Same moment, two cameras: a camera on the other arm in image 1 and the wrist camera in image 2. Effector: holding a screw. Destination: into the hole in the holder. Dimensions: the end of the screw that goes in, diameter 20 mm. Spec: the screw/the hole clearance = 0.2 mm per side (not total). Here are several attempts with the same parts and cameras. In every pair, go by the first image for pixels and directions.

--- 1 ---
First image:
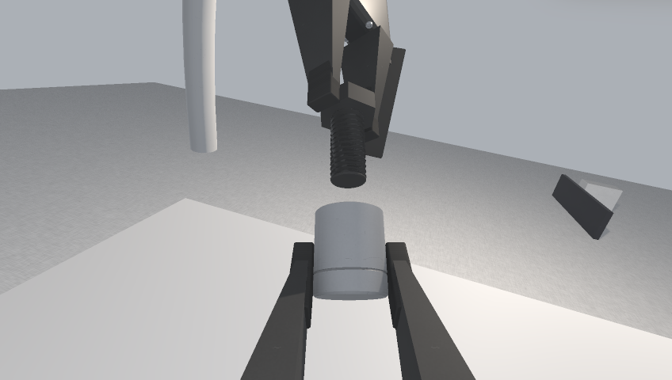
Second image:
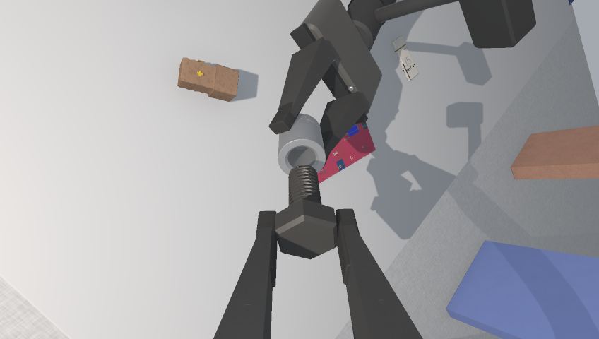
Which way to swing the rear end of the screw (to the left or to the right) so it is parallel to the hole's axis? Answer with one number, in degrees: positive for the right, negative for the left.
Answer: 0.0
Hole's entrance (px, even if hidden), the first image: x=348, y=213
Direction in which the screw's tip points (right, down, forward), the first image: [0.00, 0.92, -0.40]

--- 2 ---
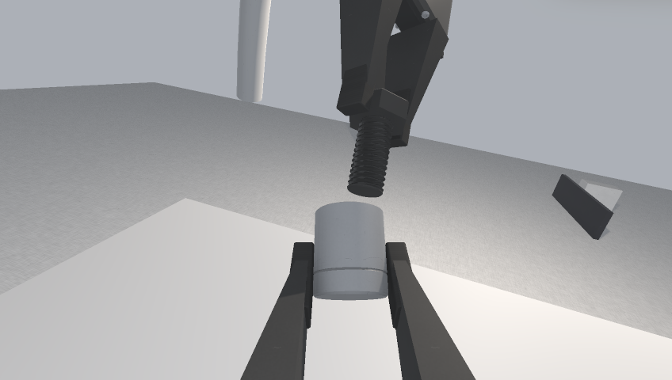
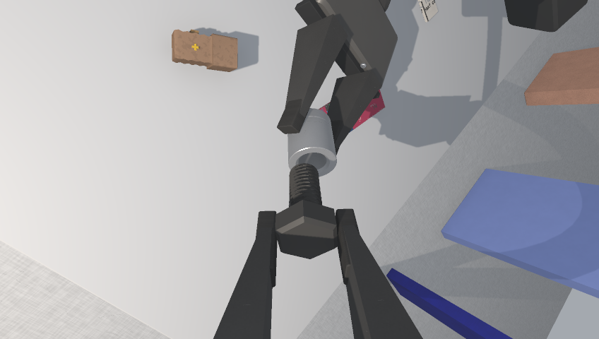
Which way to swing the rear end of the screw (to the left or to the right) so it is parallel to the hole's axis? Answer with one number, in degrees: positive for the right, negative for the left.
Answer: -11.4
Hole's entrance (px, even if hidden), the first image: x=348, y=213
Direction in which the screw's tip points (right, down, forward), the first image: [-0.19, 0.94, -0.28]

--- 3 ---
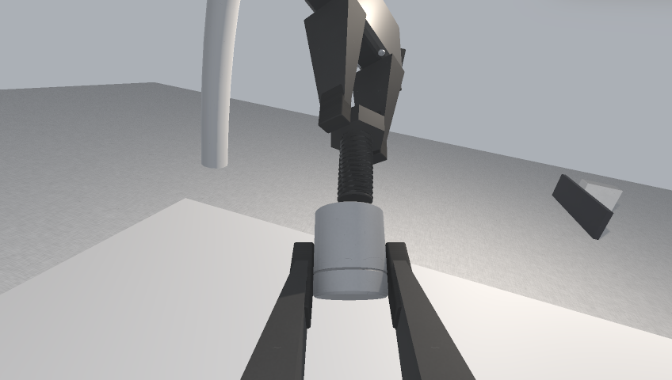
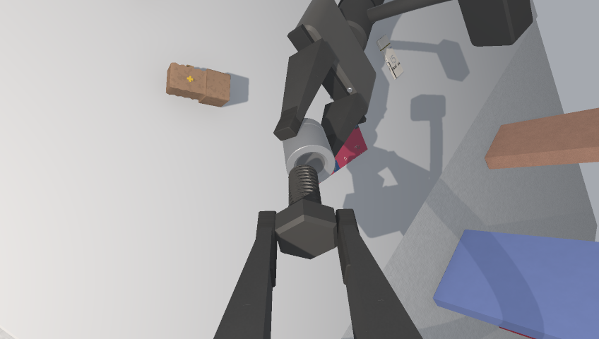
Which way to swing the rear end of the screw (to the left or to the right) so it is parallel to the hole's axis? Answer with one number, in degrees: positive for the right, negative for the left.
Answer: -2.8
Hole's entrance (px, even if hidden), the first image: x=348, y=213
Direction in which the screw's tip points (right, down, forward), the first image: [-0.05, 0.88, -0.46]

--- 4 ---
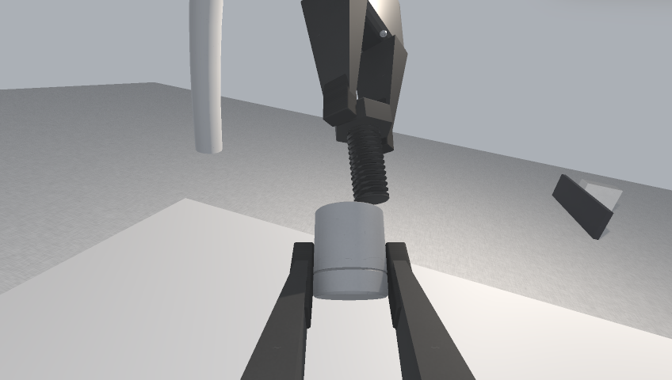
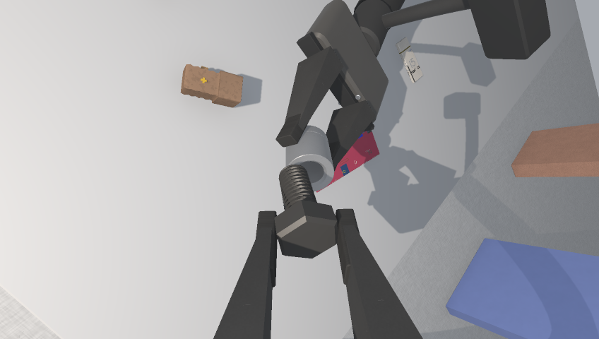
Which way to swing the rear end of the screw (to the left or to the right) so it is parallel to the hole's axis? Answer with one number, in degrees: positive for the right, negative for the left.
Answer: +4.4
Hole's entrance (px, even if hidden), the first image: x=348, y=213
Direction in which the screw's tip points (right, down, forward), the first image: [0.09, 0.95, -0.30]

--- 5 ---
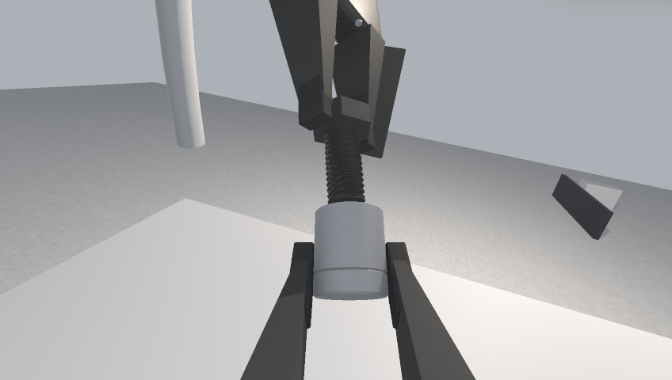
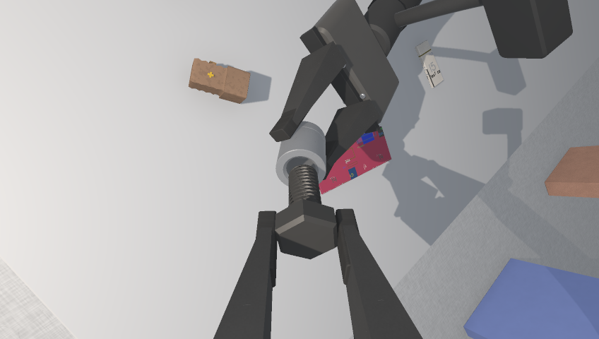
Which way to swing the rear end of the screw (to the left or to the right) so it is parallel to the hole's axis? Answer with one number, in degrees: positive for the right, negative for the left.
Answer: +3.2
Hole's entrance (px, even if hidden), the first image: x=348, y=213
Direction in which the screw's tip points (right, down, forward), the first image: [0.06, 0.94, -0.33]

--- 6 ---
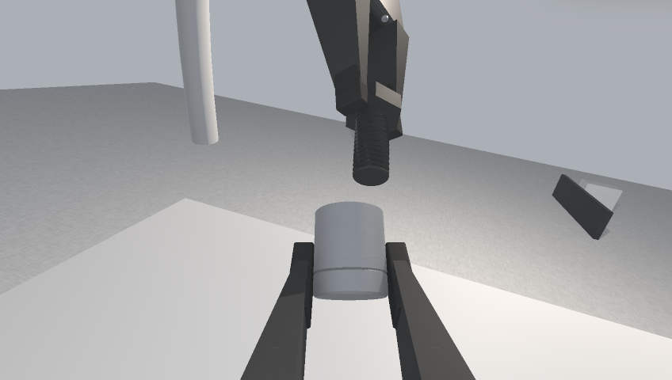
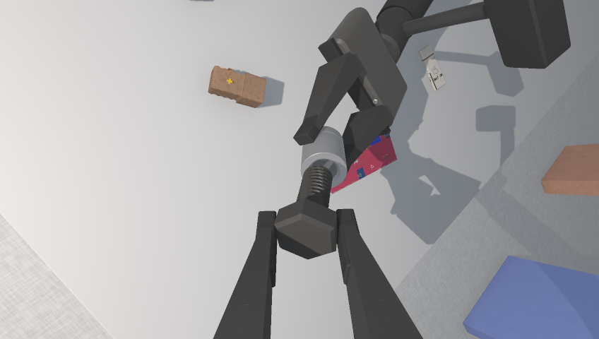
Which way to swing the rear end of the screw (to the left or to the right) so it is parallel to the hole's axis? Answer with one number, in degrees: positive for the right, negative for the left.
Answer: -4.0
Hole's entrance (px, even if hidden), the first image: x=348, y=213
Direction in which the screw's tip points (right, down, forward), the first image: [-0.08, 0.87, -0.49]
